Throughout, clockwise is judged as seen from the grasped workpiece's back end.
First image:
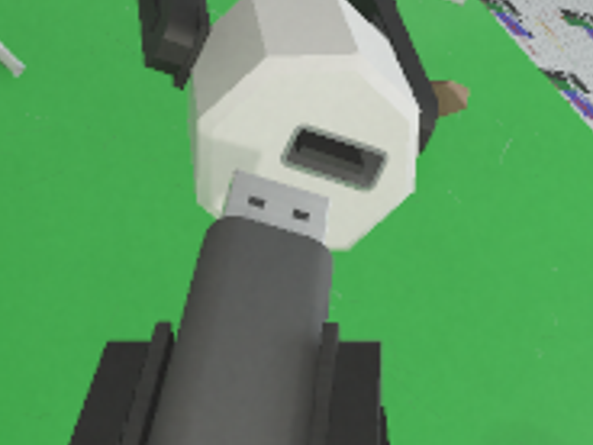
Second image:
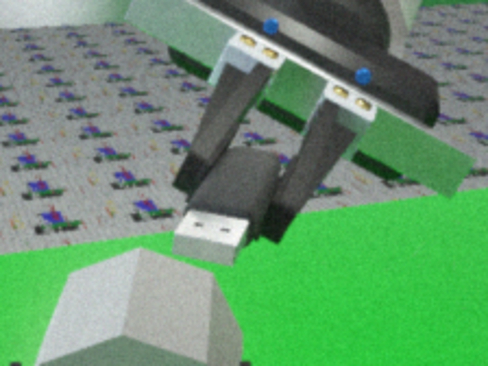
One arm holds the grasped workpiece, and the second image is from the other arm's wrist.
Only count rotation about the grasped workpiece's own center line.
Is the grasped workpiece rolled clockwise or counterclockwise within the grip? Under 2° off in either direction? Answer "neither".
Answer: Clockwise

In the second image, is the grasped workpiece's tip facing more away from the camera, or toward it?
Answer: Toward
